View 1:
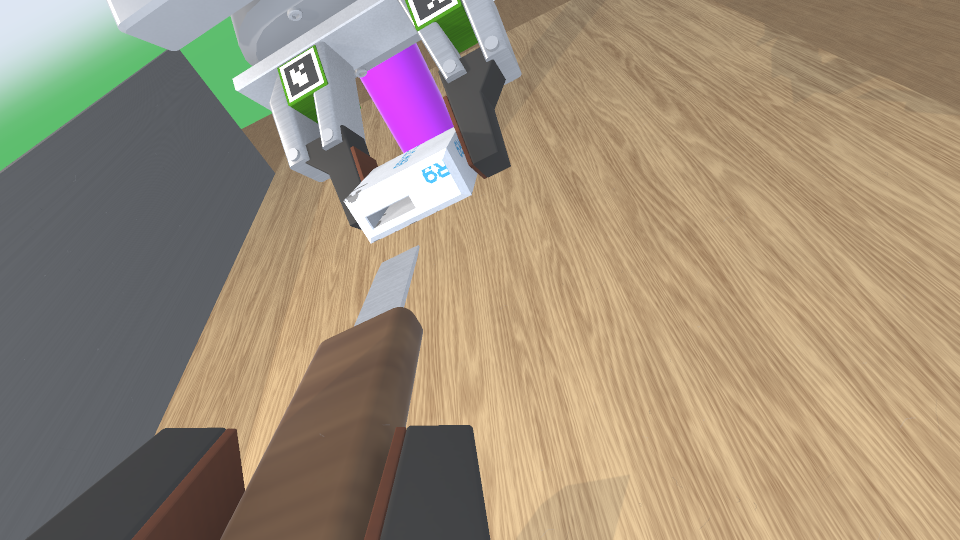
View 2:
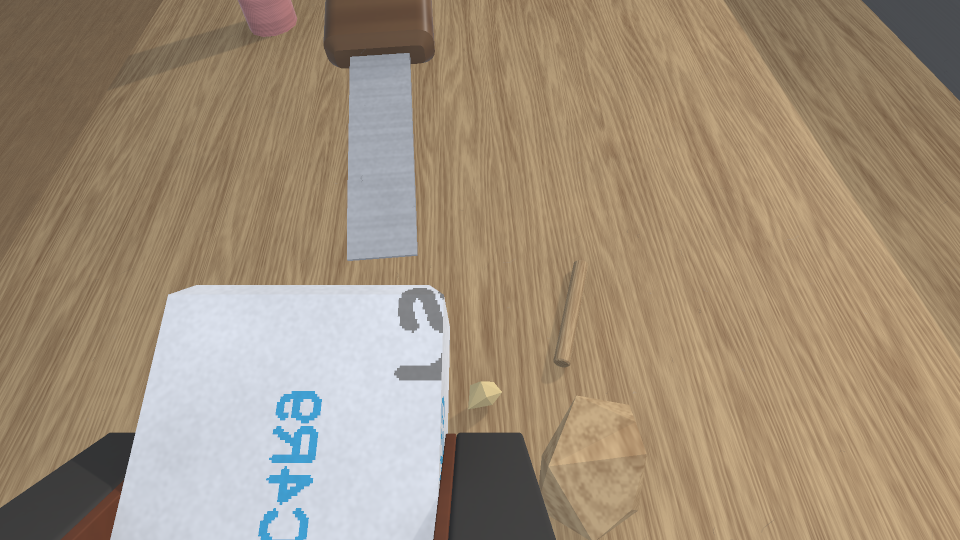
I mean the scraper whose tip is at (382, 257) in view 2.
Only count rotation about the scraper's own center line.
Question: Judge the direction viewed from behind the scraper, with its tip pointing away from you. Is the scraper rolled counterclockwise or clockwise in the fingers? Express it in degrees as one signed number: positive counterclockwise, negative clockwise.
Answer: 26.4
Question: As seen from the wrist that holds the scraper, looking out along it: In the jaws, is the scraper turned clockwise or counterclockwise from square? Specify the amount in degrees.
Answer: counterclockwise, 26.4°
